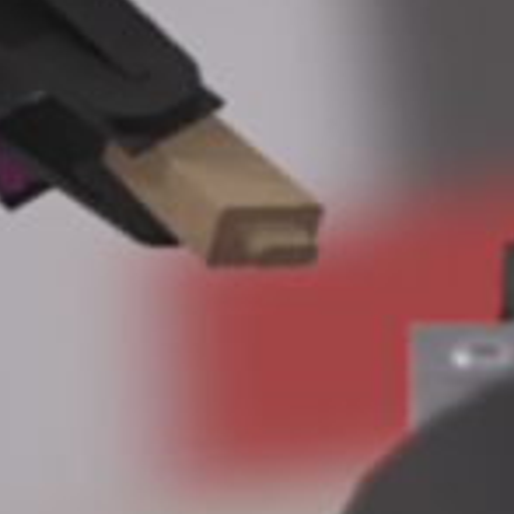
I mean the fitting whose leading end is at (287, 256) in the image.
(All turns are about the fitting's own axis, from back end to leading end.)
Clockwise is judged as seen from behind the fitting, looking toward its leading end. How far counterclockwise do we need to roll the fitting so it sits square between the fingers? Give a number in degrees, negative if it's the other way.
-28
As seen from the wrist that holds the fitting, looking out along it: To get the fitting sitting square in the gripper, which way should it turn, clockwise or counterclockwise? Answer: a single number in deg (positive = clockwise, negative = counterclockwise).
28
